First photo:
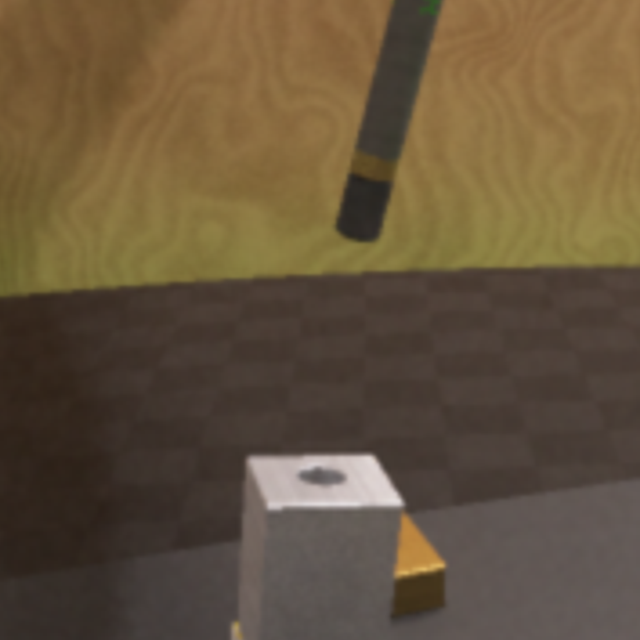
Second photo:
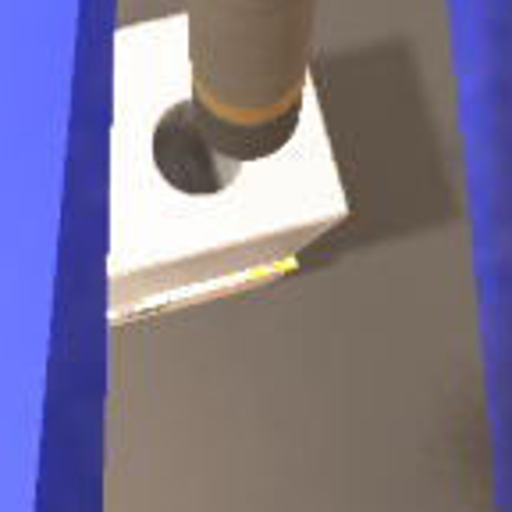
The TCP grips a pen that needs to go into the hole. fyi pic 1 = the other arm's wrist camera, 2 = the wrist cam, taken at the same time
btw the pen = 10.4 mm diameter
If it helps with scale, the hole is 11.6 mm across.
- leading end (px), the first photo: (356, 236)
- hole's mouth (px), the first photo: (321, 475)
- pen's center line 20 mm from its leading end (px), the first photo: (377, 152)
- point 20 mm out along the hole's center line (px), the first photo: (328, 395)
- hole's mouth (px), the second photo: (199, 145)
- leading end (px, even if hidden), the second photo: (246, 107)
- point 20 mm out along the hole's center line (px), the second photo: (221, 115)
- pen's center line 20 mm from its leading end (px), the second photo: (249, 47)
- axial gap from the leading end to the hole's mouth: 56.3 mm
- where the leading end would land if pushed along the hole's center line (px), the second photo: (177, 196)
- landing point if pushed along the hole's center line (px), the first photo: (334, 466)

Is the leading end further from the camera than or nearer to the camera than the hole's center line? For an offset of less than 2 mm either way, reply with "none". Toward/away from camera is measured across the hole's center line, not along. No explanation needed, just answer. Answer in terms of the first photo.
further

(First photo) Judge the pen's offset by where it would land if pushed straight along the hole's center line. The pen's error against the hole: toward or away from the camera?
Away

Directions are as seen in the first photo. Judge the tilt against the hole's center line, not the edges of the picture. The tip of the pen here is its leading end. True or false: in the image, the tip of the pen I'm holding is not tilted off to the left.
False

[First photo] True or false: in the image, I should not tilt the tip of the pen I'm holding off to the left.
True

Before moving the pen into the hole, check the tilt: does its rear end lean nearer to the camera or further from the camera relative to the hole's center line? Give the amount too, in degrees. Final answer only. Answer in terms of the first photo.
3.7° nearer

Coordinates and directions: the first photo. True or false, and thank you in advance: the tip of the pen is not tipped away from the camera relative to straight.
False

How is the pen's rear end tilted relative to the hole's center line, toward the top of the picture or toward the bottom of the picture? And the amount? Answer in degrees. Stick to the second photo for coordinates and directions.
3.6° up

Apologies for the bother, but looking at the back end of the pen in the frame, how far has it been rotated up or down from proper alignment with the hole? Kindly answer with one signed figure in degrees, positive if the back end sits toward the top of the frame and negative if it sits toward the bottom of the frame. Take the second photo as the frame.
+3.6°
